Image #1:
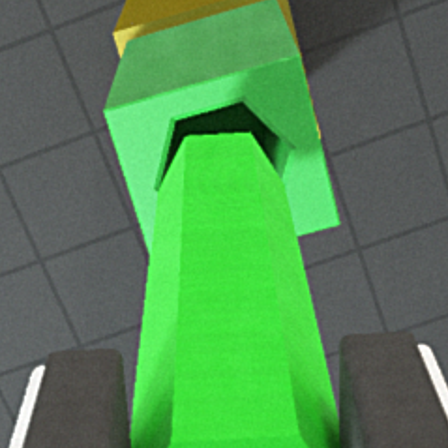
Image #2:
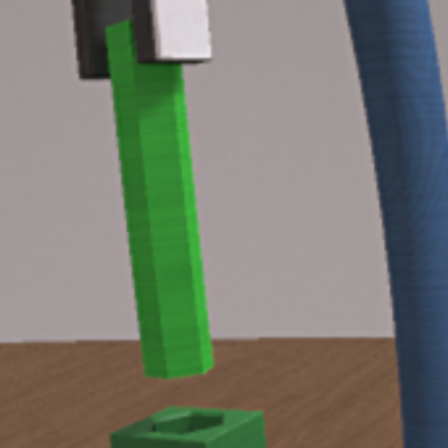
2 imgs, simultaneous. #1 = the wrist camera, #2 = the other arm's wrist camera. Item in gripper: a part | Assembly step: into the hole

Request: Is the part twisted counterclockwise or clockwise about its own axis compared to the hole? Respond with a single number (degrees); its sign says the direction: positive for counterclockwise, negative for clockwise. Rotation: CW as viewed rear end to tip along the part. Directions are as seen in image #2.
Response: -12
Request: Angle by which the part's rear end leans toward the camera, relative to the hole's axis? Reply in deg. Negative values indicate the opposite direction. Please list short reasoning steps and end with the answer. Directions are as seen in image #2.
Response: If it were straight, the part would be seen about 78° from end-on
It's seen about 78° from end-on
Its rear end leans 78 - 78 = 0°
Answer: 0
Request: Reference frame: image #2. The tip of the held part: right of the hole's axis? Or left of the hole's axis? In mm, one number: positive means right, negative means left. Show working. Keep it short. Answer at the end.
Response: Tip at (179, 371), hole at (186, 422)
Gap along the axis ≈ 16.7 mm
Pushed straight in, it lands at (185, 423)
Its miss has a component of 1.0 px left
Scale that way ≈ 3.21 px/mm
Offset = 1.0 / 3.21 = 0.3 mm
Answer: -0.3
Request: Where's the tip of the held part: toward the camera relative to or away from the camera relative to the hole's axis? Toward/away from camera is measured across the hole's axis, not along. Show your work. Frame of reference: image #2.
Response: Image #2: tip at (179, 371), hole at (186, 422)
Image #1: tip at (221, 189), hole at (224, 169)
Let g be the gap along the axis, d the offset away from image #2's camera, and s the offset to the right in image #2
s ≈ -0.3 mm
In image #2 it looks 15.8 mm out along the axis: 0.97 g + 0.25 d = 15.8
In image #1 it looks -0.9 mm across the axis (right is positive): 0.75 d - 0.66 s = -0.9
Solving: g = 16.7 mm, d = -1.5 mm
Answer: Toward
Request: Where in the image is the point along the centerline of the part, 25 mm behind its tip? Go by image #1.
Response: (223, 236)
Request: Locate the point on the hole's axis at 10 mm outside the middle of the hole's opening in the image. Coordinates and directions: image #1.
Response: (226, 184)
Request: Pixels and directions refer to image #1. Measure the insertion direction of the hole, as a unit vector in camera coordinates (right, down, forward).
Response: [-0.01, -0.44, 0.90]
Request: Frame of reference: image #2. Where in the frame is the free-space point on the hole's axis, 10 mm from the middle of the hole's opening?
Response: (182, 391)
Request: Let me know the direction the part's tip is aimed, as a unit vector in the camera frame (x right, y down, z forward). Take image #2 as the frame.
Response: [0.09, 0.95, 0.29]
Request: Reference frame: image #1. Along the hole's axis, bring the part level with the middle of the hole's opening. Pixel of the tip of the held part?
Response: (219, 162)
